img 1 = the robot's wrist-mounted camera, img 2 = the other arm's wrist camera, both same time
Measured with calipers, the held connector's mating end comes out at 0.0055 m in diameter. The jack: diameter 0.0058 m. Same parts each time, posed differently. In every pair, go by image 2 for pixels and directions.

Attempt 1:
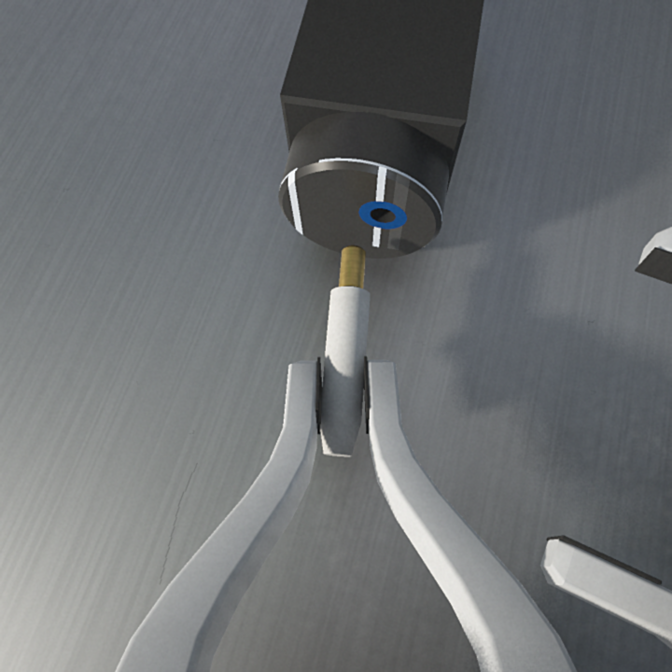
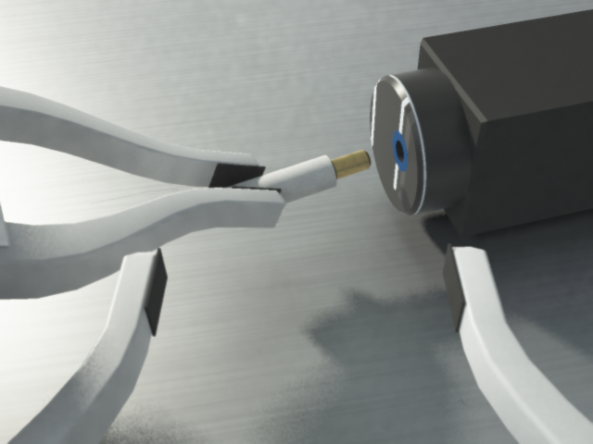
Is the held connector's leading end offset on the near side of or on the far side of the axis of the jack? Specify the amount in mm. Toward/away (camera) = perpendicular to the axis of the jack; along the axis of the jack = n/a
far side, 7.3 mm
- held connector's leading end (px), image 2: (368, 158)
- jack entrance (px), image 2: (400, 151)
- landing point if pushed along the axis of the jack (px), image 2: (391, 153)
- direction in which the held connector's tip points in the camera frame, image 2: [0.93, -0.32, 0.17]
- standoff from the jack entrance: 6.7 mm

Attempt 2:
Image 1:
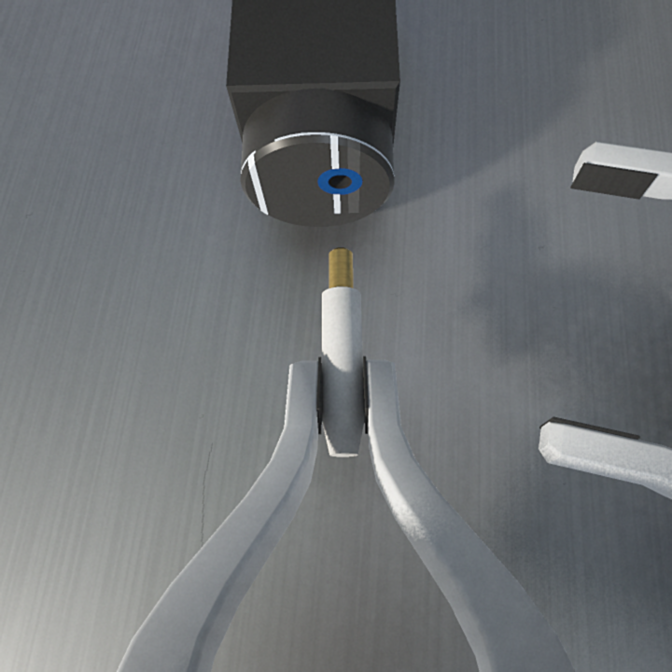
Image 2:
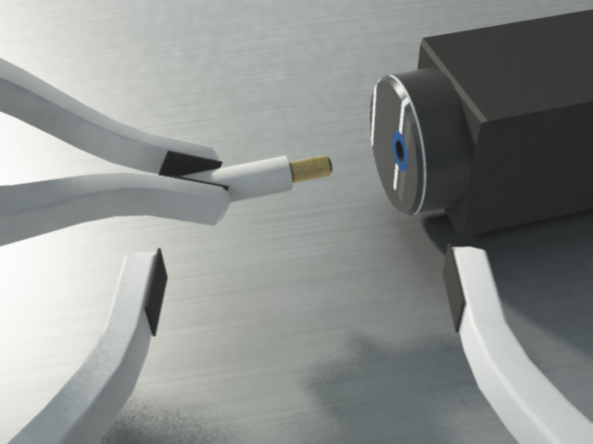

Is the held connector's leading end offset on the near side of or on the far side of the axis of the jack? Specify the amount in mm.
far side, 0.1 mm
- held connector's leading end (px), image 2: (330, 164)
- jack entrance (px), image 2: (400, 151)
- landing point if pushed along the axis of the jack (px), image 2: (399, 151)
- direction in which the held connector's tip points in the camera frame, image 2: [0.97, -0.20, 0.15]
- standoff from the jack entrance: 18.7 mm

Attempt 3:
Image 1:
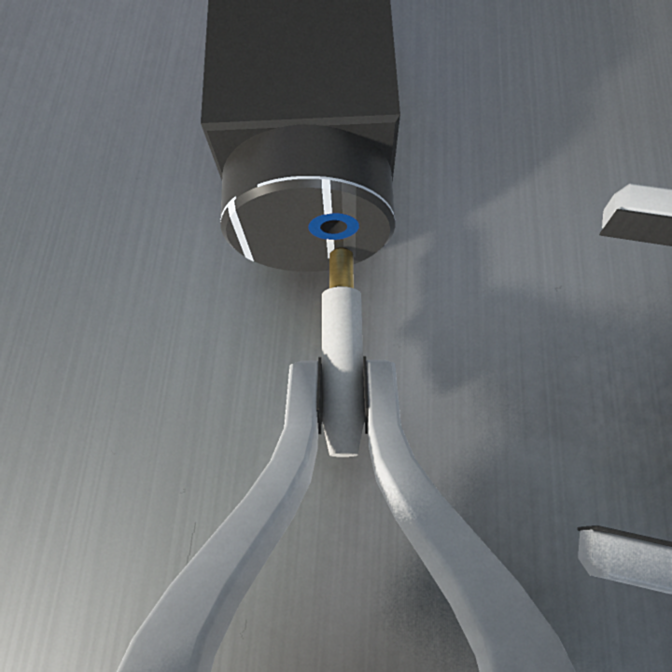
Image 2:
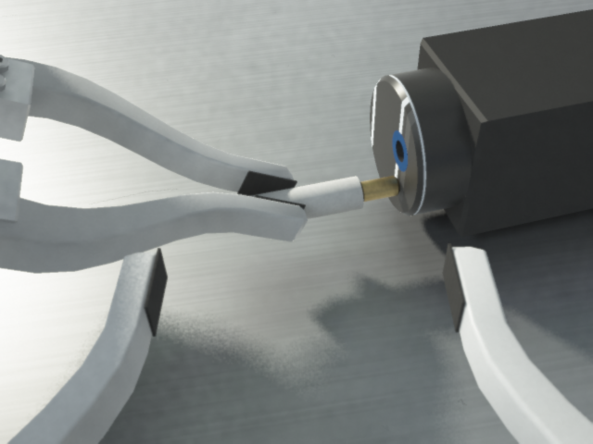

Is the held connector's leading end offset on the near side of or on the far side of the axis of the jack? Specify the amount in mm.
far side, 6.3 mm
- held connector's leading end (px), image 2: (397, 185)
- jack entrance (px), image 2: (400, 151)
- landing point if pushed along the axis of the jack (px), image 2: (398, 184)
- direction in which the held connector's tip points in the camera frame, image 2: [0.97, -0.19, 0.13]
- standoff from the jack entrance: 0.2 mm

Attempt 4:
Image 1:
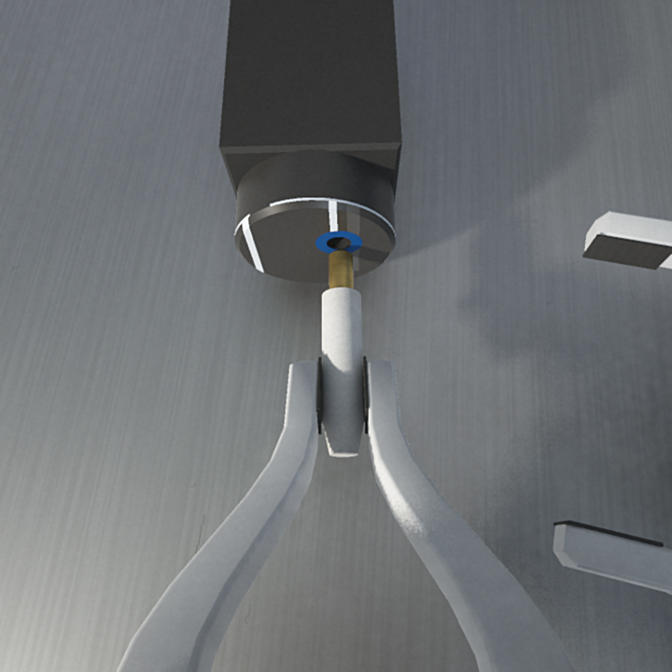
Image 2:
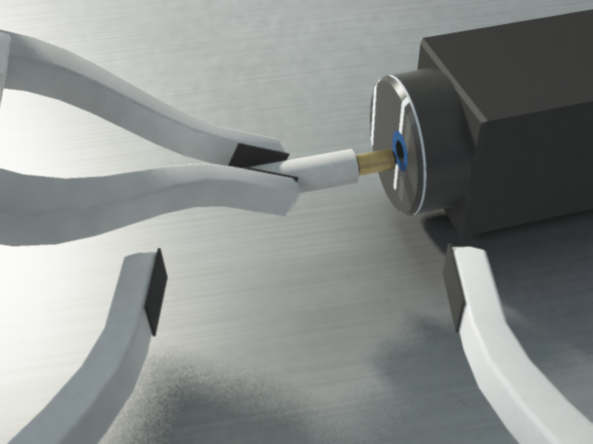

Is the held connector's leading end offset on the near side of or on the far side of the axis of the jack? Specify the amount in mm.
far side, 0.9 mm
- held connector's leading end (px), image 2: (393, 158)
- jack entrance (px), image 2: (400, 151)
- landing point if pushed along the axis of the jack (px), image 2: (399, 157)
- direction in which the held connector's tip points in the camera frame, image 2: [0.97, -0.19, 0.16]
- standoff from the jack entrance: 1.7 mm

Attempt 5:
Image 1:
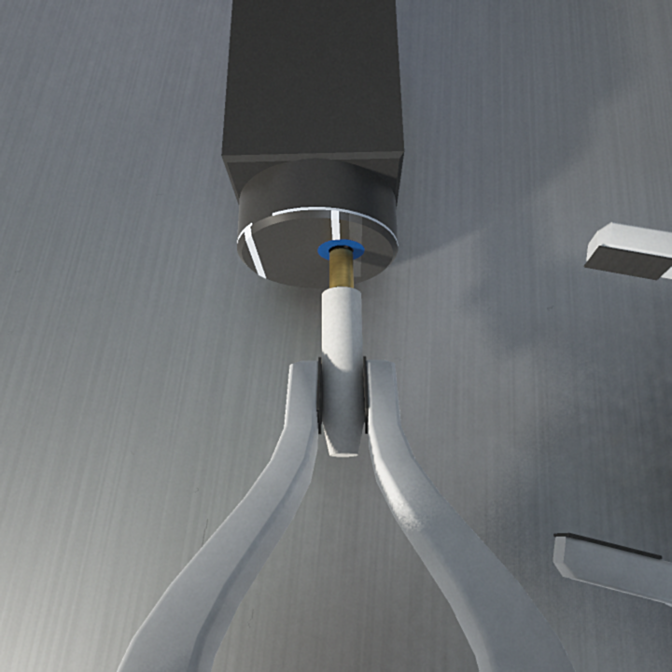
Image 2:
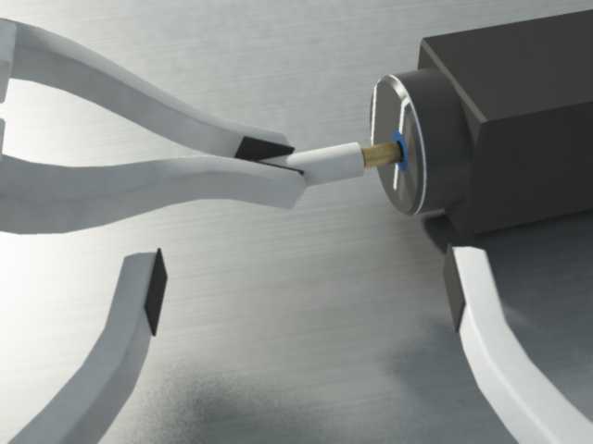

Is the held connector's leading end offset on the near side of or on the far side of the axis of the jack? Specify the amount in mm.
0.0 mm
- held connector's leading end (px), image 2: (399, 151)
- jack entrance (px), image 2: (400, 151)
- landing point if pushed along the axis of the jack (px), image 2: (400, 151)
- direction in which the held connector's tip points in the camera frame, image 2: [0.97, -0.20, 0.15]
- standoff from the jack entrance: 0.1 mm

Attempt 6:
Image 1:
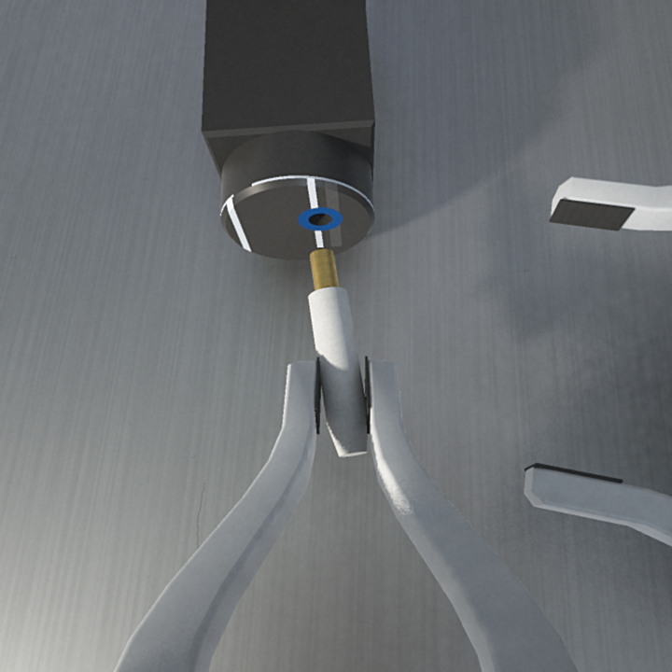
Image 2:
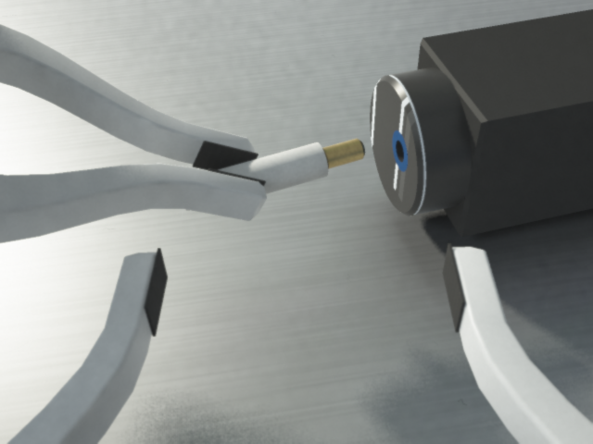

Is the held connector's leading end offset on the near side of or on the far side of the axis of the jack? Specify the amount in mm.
near side, 2.4 mm
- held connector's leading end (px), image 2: (362, 148)
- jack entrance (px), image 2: (400, 151)
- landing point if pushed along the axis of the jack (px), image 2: (401, 140)
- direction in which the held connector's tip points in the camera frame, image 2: [0.94, -0.28, 0.20]
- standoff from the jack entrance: 10.4 mm
